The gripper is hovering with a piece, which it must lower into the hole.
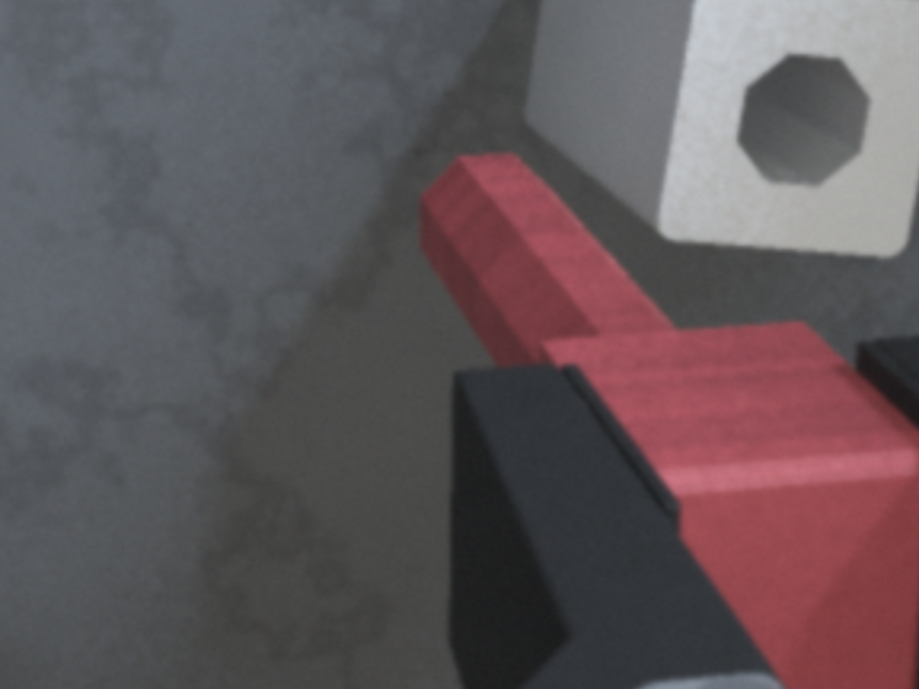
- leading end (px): (484, 217)
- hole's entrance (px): (803, 120)
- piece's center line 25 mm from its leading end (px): (577, 339)
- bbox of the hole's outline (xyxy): [737, 54, 869, 186]
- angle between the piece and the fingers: 0°
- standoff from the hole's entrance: 4.6 mm
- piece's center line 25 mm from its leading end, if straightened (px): (582, 319)
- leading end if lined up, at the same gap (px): (827, 133)
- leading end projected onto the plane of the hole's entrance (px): (469, 202)
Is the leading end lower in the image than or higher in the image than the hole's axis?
lower
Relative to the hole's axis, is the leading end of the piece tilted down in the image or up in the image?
up
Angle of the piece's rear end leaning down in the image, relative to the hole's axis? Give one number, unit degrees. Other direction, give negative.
4
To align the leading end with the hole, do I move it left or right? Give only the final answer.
right
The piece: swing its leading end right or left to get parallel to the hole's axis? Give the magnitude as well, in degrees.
1° left
